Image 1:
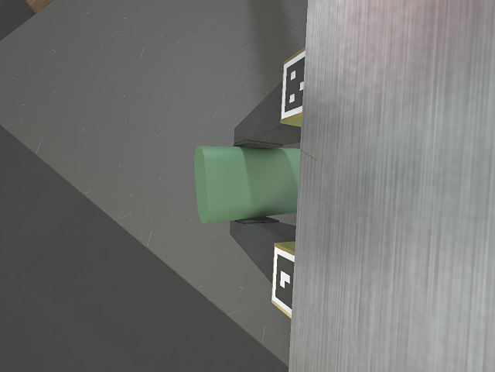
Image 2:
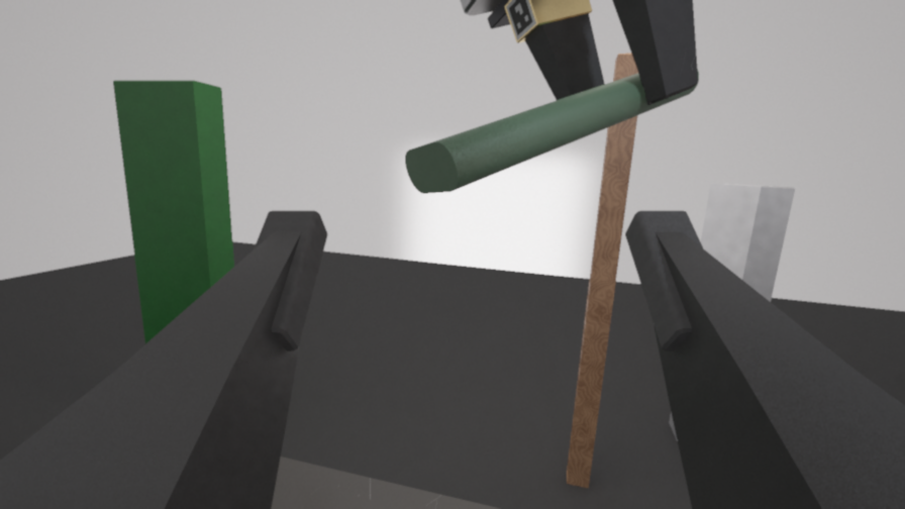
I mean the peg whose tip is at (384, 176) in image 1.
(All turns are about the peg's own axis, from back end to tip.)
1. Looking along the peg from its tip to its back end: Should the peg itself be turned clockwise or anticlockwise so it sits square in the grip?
Anticlockwise
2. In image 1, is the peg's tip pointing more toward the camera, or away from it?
Away
